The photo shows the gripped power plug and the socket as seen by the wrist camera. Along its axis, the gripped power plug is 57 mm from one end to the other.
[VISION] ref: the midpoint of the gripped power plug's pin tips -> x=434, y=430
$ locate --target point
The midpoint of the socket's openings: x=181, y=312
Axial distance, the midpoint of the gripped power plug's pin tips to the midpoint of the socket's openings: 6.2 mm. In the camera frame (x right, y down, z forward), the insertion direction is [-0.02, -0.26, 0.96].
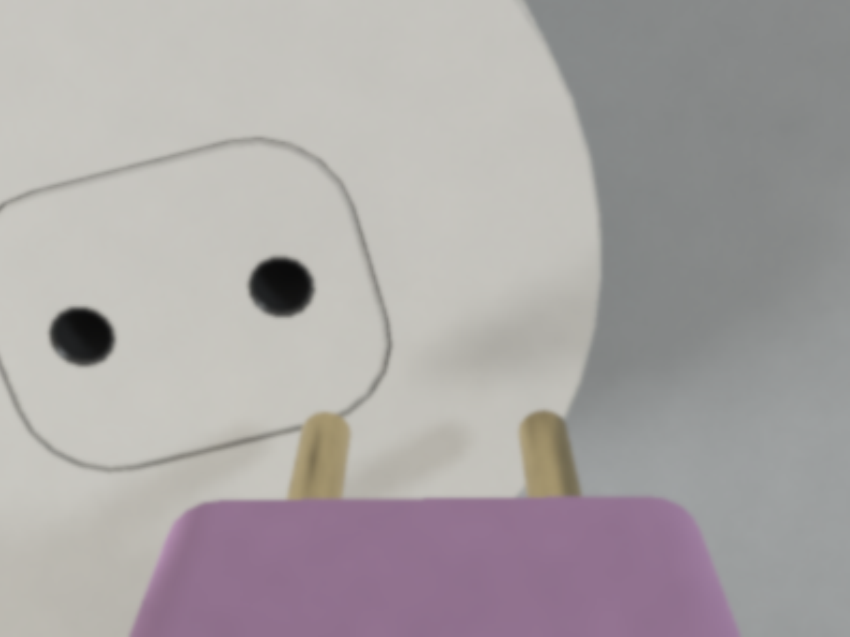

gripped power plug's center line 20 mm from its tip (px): x=435, y=584
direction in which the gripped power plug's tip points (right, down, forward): [-0.02, -0.26, 0.96]
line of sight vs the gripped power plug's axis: 31 degrees
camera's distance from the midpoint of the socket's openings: 10.2 cm
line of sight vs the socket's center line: 28 degrees
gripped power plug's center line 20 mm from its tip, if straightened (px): x=435, y=584
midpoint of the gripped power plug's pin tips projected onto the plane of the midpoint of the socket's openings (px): x=434, y=394
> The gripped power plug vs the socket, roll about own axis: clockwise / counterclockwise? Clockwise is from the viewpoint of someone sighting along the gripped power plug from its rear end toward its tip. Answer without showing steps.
clockwise
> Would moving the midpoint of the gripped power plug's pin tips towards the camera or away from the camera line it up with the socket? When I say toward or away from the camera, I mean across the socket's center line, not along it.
towards
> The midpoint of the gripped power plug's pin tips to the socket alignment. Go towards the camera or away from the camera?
towards
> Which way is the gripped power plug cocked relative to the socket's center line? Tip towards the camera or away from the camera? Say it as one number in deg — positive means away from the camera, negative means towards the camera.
0
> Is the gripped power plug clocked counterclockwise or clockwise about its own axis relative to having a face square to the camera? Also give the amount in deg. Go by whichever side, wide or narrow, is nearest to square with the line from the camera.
0 degrees
